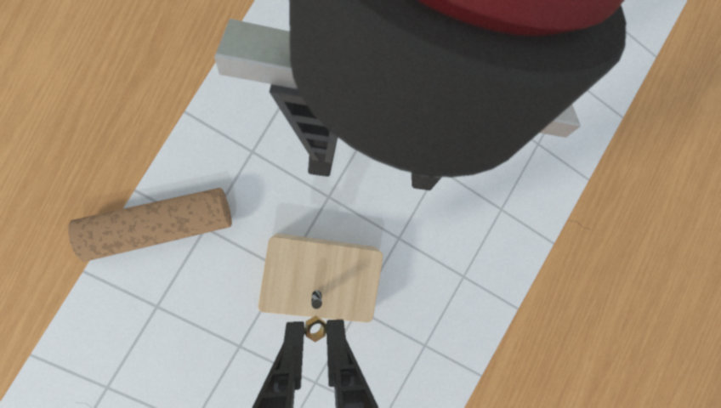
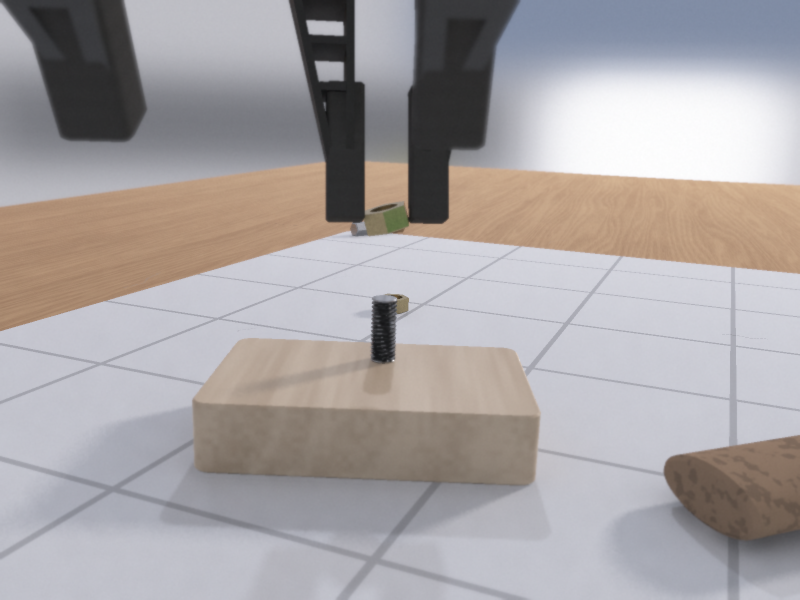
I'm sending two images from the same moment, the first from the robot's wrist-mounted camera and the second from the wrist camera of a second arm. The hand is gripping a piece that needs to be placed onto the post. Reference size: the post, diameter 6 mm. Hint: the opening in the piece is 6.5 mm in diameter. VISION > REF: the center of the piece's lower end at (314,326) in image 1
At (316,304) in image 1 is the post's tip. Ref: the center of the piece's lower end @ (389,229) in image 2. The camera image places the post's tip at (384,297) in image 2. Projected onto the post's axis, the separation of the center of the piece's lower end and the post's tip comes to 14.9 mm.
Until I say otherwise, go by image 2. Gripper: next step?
Swing the piece's rear end 16° right and 2° to the far side, pivoting on its leading end. Shift the piece 1 mm left and 5 mm to the near side. Then slide it straight on.

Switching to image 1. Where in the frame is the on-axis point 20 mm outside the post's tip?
(316,319)

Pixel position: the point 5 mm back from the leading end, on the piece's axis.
(316,330)

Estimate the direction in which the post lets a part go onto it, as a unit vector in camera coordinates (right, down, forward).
[-0.15, -0.03, 0.99]

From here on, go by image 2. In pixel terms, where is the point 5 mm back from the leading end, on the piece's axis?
(383,208)

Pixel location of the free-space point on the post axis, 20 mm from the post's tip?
(387,209)

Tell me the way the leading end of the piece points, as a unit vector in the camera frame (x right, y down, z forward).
[0.24, 0.93, 0.27]

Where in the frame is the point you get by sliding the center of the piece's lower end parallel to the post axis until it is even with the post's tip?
(387,292)

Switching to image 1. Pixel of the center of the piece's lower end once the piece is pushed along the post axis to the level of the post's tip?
(314,314)
